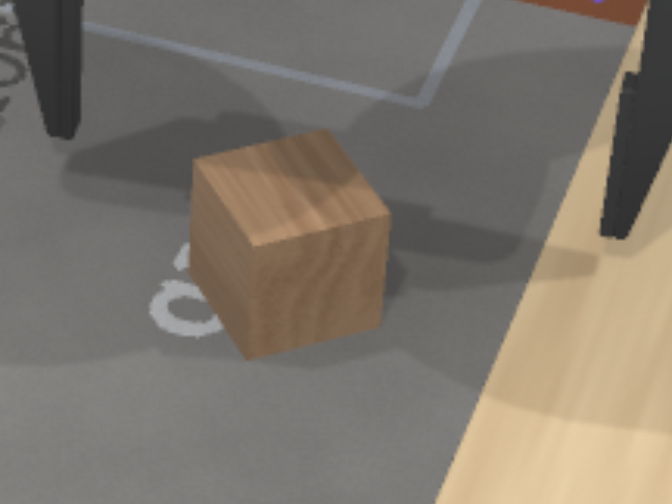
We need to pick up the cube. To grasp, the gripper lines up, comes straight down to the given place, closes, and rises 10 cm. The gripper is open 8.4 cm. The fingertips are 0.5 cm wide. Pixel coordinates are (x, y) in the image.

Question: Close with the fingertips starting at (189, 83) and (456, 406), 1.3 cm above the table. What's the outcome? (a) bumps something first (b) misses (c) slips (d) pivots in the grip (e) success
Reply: e
